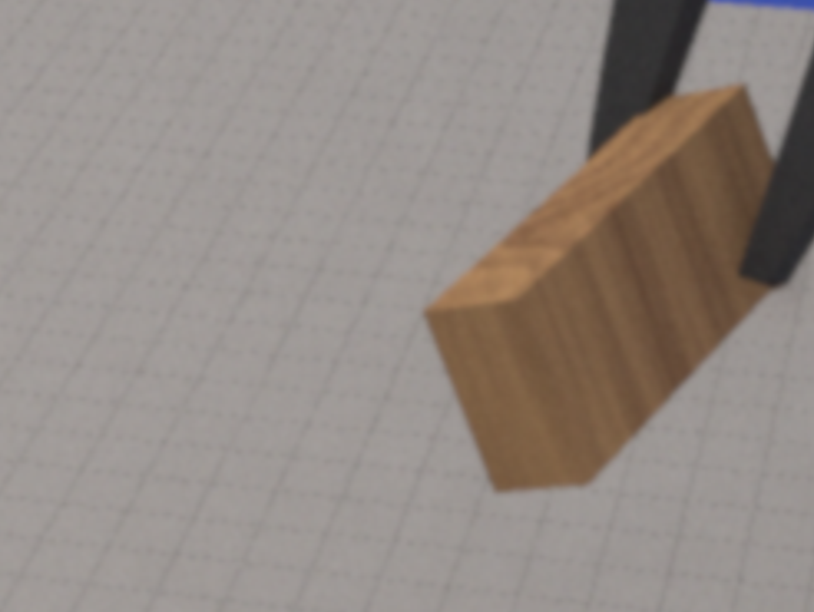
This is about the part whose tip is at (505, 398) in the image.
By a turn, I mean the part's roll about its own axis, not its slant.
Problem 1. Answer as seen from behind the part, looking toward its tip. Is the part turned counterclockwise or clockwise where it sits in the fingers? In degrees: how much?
Clockwise, 23°

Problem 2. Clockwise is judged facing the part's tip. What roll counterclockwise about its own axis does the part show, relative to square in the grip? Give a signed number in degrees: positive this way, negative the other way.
23
